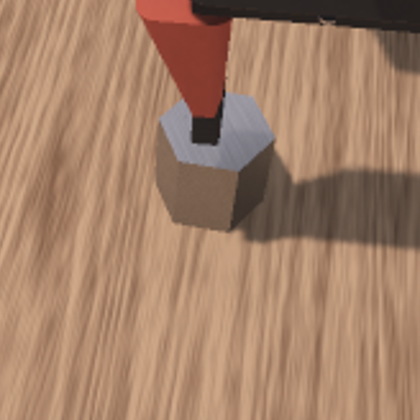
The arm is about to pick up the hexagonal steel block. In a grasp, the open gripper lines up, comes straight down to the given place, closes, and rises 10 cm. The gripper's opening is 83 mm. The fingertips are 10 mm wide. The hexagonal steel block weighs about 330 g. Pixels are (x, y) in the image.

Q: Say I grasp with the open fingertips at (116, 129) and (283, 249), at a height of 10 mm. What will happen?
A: It's held firmly, and lifts cleanly.
